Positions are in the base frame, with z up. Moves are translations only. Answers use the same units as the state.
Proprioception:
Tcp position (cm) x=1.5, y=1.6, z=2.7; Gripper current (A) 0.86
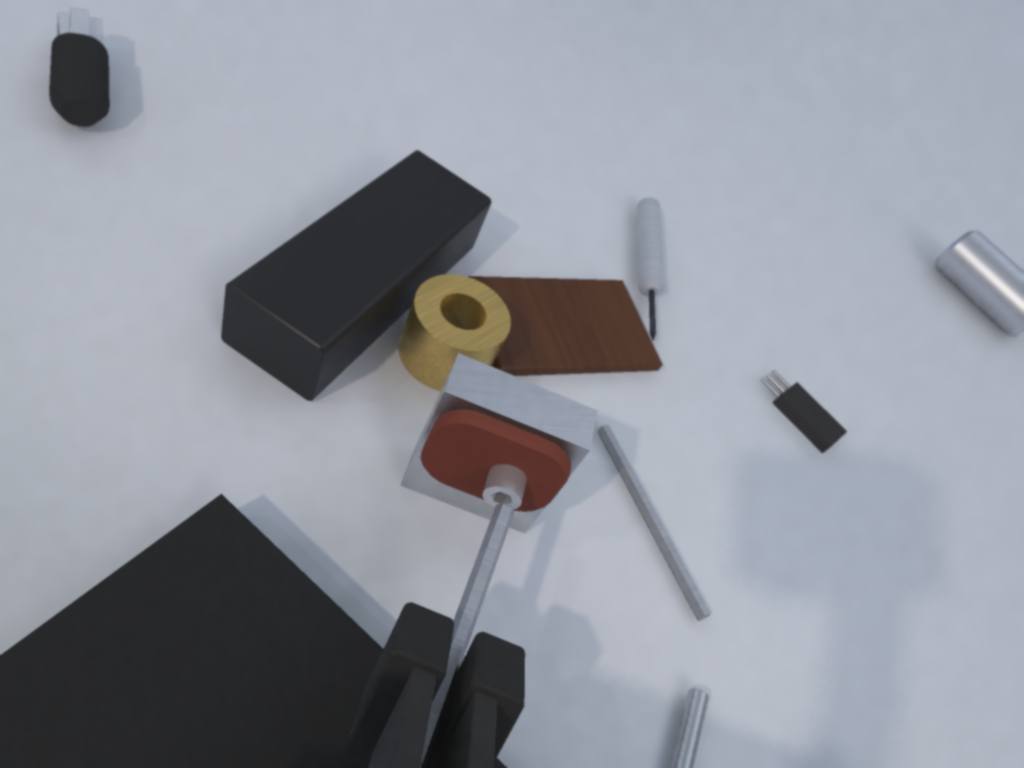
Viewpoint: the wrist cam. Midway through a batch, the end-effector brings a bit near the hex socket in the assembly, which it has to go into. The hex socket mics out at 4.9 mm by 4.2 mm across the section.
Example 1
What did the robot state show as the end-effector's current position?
x=1.5, y=1.6, z=2.7
